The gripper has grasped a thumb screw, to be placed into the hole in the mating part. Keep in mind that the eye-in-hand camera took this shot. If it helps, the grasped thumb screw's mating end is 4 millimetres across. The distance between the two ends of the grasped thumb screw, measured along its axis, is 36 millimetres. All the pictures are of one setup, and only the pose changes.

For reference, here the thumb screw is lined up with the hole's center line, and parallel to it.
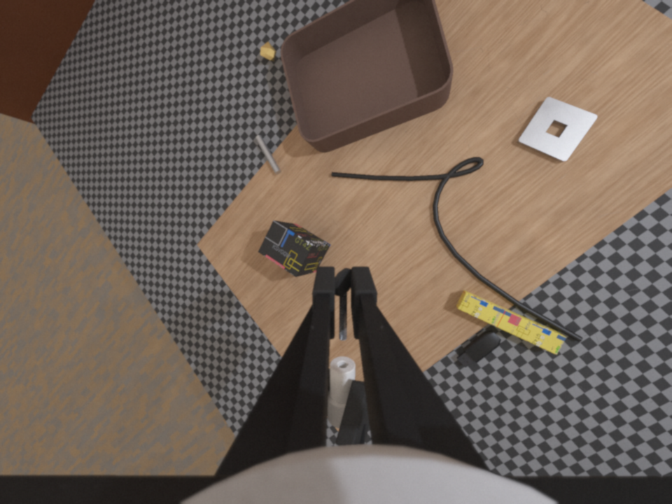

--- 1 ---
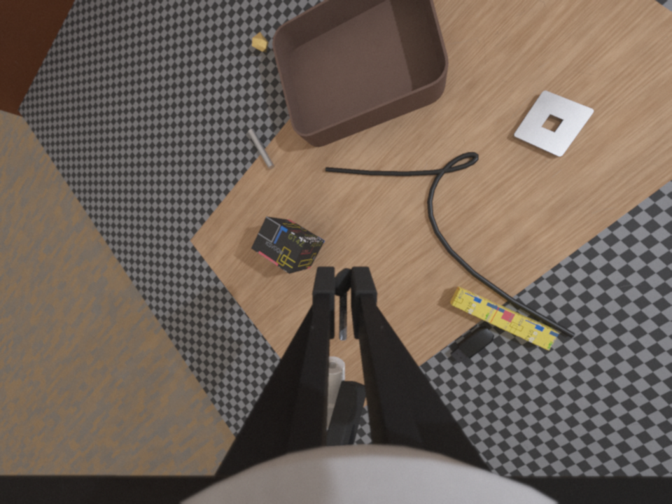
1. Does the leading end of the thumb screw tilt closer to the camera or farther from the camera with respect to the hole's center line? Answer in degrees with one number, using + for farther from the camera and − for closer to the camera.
-1.3
